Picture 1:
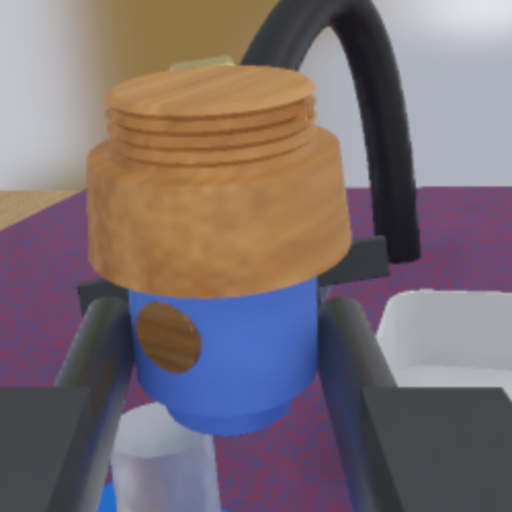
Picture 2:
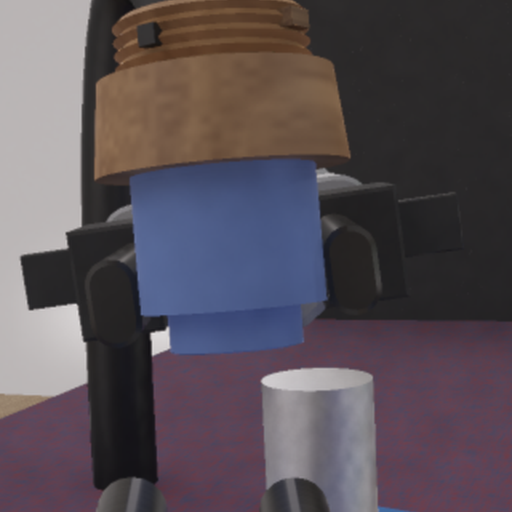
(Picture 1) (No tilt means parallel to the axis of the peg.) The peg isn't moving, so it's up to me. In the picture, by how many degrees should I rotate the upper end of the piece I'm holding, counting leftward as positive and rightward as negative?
2°
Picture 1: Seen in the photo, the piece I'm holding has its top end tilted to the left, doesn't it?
No
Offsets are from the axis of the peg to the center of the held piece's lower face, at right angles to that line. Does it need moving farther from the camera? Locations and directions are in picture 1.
Yes.
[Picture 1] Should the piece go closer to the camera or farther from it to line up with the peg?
Farther
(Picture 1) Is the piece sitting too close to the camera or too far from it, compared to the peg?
Too close
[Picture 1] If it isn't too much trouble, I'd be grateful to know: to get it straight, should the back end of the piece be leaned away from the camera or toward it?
Away
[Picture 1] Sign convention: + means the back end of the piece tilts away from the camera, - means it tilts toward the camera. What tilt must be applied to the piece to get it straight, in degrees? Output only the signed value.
+6
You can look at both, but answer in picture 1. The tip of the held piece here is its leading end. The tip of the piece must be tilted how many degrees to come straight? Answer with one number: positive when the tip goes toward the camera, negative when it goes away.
+6°
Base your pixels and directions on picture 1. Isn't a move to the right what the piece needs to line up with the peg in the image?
No
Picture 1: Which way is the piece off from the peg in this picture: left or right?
right
